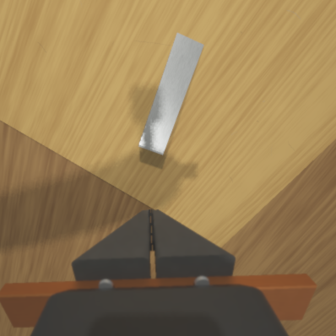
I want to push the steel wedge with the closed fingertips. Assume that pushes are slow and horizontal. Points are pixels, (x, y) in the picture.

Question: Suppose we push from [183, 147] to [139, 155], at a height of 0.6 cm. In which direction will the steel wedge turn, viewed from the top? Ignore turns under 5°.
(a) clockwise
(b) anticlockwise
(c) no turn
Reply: a
